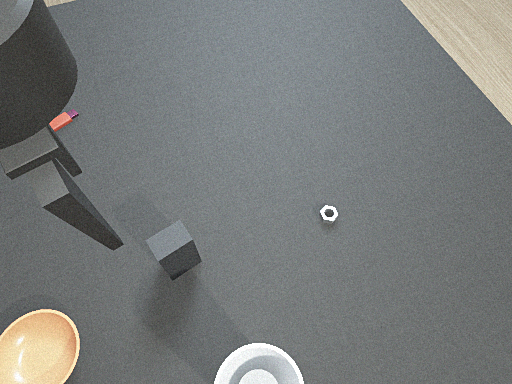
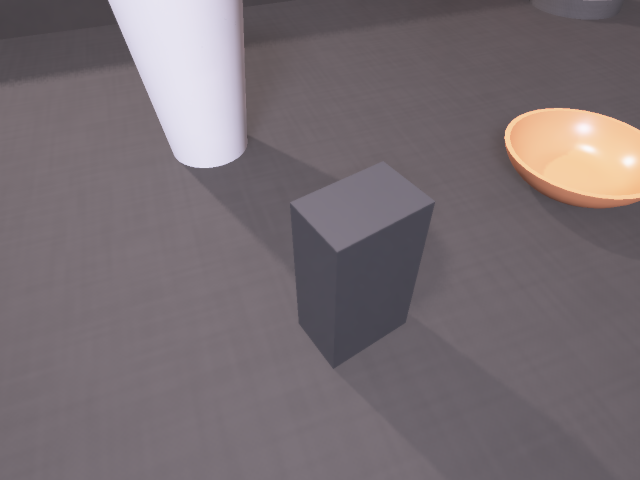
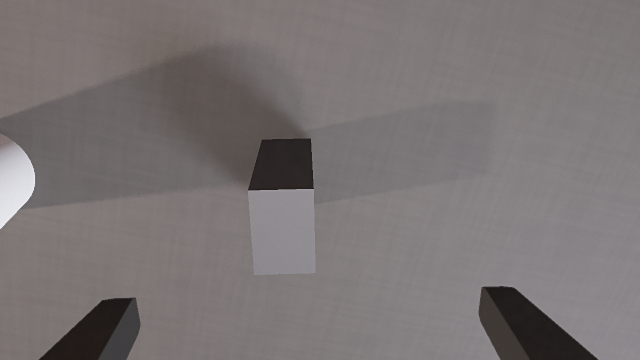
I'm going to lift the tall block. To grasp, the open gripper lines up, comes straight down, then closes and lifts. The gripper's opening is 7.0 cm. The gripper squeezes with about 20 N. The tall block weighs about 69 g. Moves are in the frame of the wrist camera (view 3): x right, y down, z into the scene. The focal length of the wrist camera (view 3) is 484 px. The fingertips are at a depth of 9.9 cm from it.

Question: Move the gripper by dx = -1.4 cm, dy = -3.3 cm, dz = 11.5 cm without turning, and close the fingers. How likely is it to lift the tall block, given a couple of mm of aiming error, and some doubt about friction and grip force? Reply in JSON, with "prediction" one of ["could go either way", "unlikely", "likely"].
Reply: {"prediction": "could go either way"}
